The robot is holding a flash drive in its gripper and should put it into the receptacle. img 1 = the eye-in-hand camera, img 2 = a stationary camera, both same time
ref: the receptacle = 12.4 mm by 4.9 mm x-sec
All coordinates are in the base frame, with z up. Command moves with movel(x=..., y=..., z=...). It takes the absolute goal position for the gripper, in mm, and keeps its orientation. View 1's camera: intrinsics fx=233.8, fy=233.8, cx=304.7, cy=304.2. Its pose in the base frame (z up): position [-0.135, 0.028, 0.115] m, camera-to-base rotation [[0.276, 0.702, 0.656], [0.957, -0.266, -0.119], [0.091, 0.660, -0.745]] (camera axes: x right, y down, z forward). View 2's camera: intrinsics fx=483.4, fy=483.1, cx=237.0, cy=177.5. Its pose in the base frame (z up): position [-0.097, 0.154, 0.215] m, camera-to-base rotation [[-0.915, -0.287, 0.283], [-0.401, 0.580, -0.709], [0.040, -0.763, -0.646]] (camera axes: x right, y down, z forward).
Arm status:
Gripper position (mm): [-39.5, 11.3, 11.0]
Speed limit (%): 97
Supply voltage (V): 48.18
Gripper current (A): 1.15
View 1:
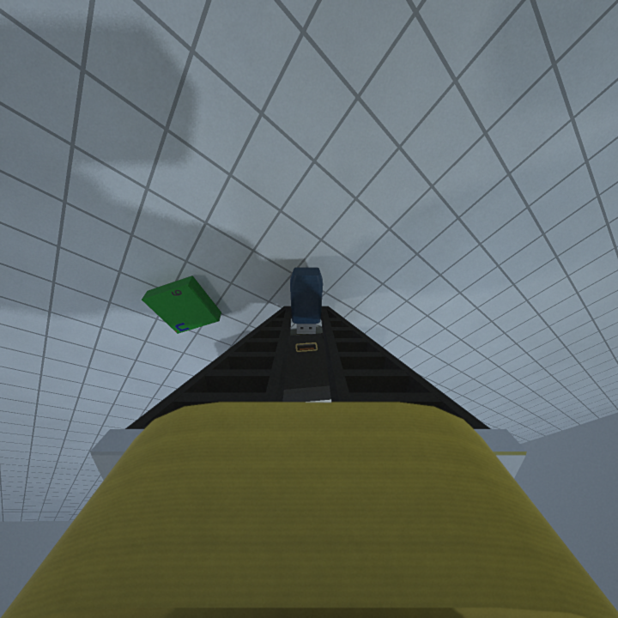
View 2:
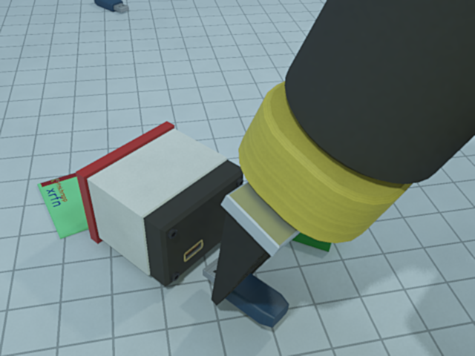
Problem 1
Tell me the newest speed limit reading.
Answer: 97%
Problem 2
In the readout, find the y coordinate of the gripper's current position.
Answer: 11.3 mm
